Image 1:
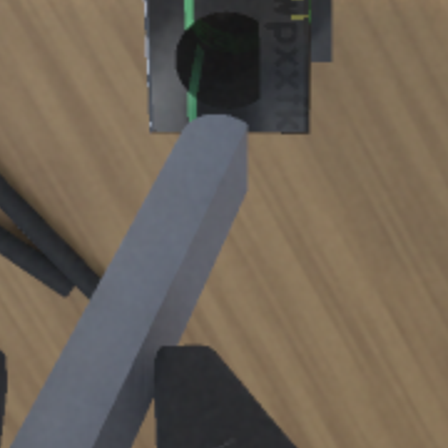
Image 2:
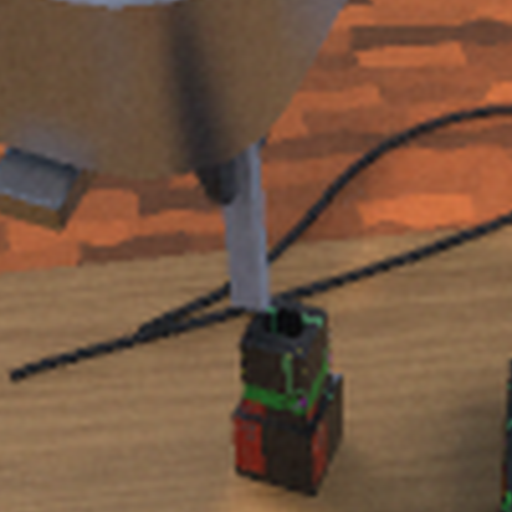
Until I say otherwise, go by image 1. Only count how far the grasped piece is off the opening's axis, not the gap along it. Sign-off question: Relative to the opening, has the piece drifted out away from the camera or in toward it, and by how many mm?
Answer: Out away from the camera, 7 mm
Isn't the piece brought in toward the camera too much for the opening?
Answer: No
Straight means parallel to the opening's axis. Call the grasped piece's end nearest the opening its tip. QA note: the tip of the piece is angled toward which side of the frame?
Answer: Right
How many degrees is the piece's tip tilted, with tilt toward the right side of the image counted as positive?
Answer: 10°
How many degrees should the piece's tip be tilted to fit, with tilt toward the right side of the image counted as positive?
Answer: -10°
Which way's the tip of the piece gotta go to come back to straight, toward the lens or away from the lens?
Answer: Away
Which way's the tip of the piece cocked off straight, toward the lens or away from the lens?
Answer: Toward
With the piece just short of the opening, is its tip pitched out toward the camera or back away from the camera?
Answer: Out toward the camera
